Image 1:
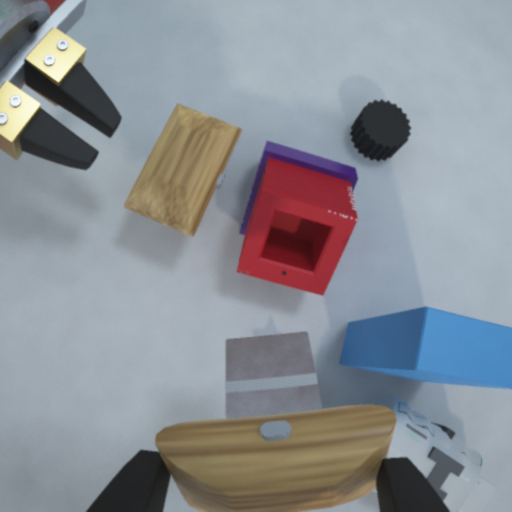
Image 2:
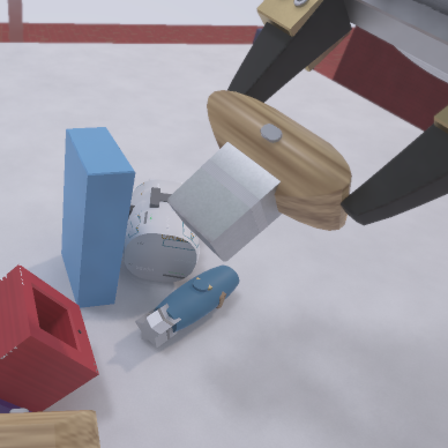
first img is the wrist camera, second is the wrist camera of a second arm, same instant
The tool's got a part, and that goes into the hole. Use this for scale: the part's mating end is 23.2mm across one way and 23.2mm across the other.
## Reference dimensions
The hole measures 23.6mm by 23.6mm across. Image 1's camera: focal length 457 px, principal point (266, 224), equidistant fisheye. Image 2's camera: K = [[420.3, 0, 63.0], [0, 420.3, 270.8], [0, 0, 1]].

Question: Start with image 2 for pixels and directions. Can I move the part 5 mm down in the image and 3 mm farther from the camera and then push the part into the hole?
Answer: Not yet. That move goes the wrong way. Swing the part's rear end 6° down in the image and 6° closer to the camera, pivoting on its tip. Roll it 20° clockwise, as seen from its rear end. Shift the part 5 mm up in the image and 3 mm farther from the camera. Then guide it straight in.

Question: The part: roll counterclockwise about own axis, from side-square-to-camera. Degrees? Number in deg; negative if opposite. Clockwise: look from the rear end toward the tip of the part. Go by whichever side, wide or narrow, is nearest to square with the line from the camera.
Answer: -24

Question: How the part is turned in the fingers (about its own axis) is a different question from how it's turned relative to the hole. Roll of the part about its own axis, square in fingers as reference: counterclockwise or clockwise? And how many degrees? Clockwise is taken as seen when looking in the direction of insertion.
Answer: 4° counterclockwise

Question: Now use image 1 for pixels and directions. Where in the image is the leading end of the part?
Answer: (269, 360)

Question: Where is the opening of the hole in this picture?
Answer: (295, 243)

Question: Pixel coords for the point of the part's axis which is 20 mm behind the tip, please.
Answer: (274, 415)

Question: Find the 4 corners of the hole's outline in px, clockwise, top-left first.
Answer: (276, 211), (332, 228), (313, 273), (260, 258)

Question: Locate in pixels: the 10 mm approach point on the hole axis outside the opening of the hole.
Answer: (294, 257)

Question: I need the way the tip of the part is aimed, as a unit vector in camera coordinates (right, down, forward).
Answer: [-0.07, -0.53, 0.85]

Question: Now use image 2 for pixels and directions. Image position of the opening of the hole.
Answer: (56, 317)

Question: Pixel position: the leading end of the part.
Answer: (195, 232)

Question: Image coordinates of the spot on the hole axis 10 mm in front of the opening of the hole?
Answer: (74, 303)

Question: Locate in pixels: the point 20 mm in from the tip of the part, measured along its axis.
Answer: (240, 192)

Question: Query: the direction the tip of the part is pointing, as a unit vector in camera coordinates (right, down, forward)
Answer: [-0.70, 0.68, 0.22]

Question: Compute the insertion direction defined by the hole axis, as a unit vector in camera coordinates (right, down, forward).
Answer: [-0.74, 0.58, 0.33]

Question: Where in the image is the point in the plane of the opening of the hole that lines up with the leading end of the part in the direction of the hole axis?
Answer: (61, 329)

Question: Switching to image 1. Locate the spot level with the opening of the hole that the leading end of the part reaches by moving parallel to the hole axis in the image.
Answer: (280, 244)

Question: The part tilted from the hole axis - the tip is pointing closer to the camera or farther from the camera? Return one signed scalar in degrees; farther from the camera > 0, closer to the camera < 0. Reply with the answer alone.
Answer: -2

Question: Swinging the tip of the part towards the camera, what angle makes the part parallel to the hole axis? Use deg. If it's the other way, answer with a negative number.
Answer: -2
